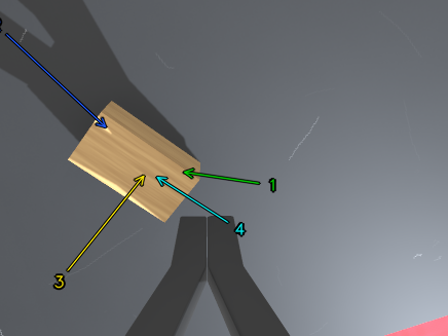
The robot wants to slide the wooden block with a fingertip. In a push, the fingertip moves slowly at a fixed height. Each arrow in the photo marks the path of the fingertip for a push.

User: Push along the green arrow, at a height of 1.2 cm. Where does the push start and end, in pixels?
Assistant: From (258, 183) to (184, 172)

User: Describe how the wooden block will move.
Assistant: It slides along with almost no turn.
